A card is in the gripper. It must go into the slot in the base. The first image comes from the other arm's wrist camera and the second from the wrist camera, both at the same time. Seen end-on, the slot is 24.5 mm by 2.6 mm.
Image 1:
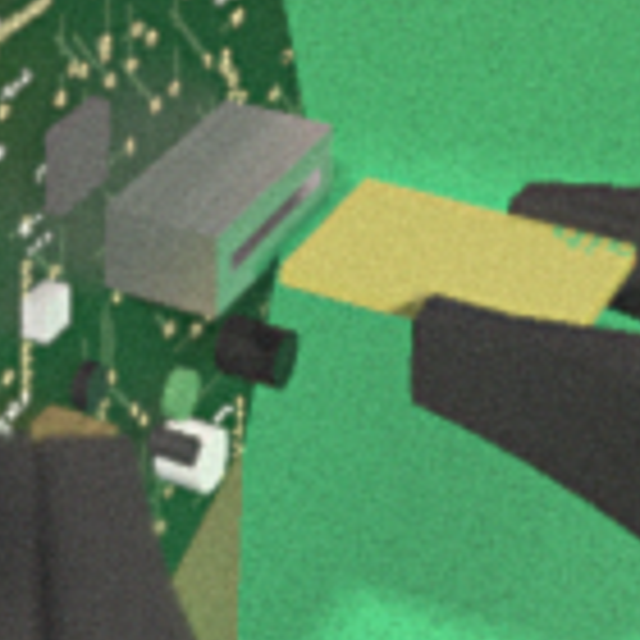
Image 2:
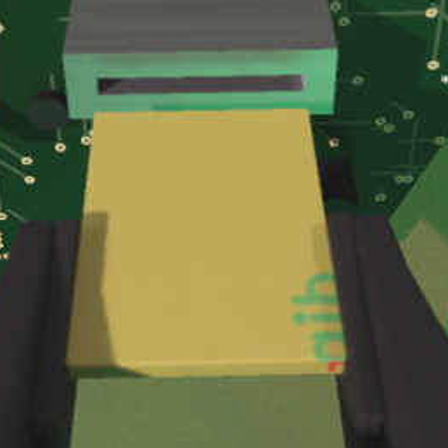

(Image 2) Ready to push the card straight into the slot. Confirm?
Yes. It's lined up and straight, so guide it straight in.

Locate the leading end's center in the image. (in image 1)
(323, 228)

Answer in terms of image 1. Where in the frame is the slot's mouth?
(276, 218)

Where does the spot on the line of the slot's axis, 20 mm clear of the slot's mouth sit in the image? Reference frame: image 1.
(444, 262)

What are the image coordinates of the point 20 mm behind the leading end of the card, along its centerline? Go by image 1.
(494, 274)

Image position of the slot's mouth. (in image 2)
(200, 84)

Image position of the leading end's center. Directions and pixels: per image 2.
(201, 116)

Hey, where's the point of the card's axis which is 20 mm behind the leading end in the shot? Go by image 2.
(204, 258)

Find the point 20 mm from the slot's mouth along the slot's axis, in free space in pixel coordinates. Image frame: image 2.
(203, 214)

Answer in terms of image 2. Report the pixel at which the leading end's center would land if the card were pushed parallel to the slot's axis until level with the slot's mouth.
(200, 83)

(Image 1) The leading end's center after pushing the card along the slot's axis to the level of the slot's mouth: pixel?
(276, 216)

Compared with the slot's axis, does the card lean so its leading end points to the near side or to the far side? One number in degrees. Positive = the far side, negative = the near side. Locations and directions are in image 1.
0
